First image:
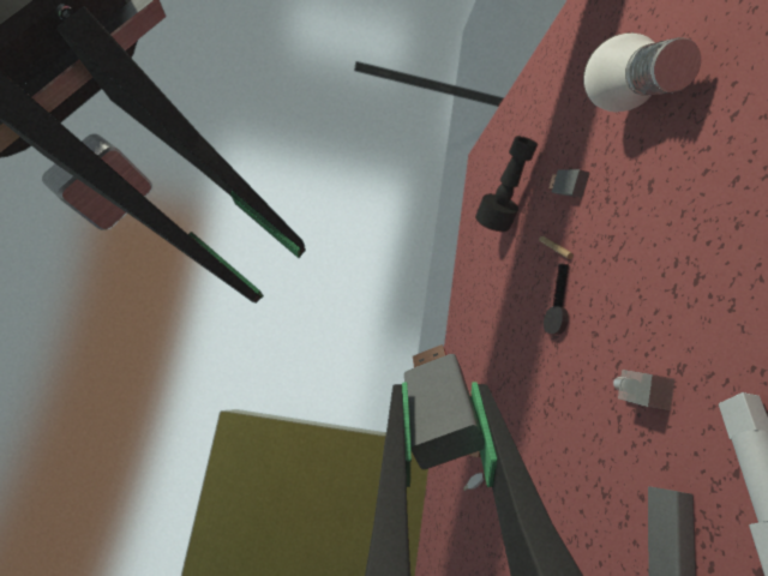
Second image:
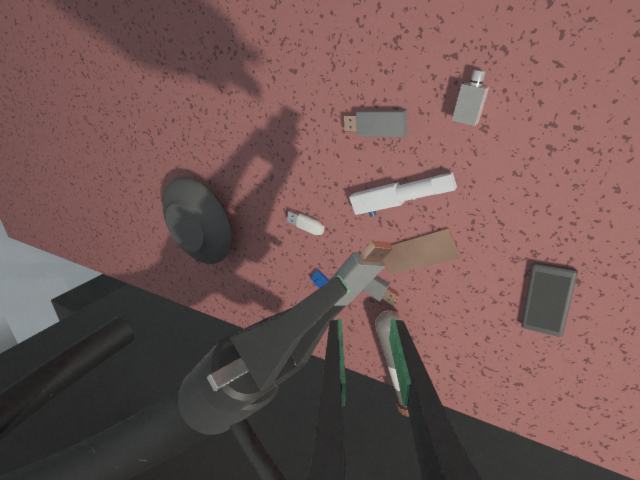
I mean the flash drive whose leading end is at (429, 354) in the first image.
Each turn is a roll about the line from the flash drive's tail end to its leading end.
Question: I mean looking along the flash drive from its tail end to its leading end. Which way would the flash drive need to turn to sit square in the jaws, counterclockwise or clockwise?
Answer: clockwise
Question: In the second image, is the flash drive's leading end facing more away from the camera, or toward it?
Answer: toward
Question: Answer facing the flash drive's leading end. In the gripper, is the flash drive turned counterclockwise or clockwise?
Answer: clockwise
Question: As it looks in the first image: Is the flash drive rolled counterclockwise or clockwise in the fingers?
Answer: counterclockwise
